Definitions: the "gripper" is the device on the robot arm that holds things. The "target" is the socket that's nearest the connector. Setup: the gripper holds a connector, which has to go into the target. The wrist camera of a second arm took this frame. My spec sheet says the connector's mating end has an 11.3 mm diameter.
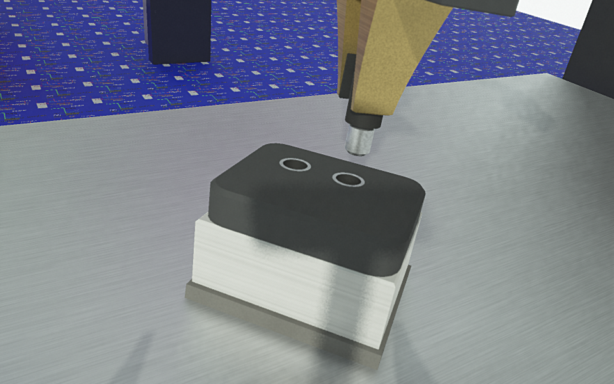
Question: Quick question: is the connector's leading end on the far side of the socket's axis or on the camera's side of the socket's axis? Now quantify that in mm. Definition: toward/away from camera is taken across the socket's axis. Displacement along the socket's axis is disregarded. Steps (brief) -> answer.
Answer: Tip at (356,152), socket at (348,179)
Gap along the axis ≈ 13.1 mm
Pushed straight in, it lands at (350,179)
Its miss has a component of 0.3 px away from the camera
Scale that way ≈ 0.88 px/mm
Offset = 0.3 / 0.88 = 0.3 mm
So: 0.3 mm to the far side
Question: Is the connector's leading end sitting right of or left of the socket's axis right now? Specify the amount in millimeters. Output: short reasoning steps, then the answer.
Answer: Tip at (356,152), socket at (348,179)
Gap along the axis ≈ 13.1 mm
Pushed straight in, it lands at (350,179)
Its miss has a component of 2.4 px right
Scale that way ≈ 2.22 px/mm
Offset = 2.4 / 2.22 = 1.1 mm
So: 1.1 mm right
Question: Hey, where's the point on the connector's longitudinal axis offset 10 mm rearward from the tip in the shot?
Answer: (360,131)
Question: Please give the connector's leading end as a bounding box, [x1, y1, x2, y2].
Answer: [347, 149, 365, 156]
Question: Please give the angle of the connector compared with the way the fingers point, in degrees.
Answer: 1
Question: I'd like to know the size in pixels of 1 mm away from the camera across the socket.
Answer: 0.9
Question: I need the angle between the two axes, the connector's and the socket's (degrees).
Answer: 1
